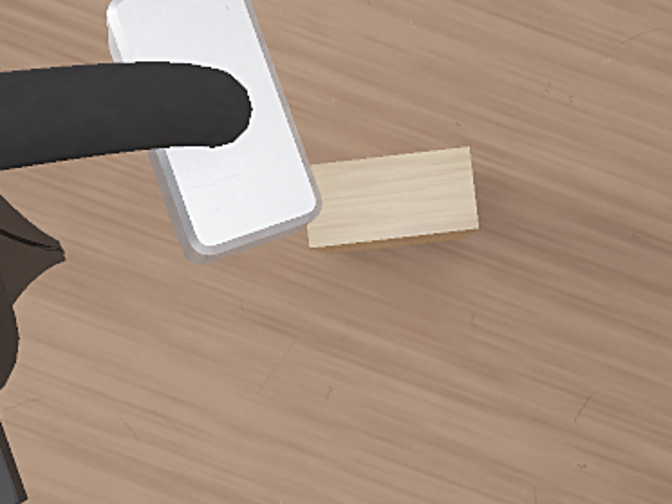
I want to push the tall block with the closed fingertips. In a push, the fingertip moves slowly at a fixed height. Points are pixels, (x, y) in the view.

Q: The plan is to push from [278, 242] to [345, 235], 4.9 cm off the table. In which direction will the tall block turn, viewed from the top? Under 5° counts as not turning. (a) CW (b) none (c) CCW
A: c
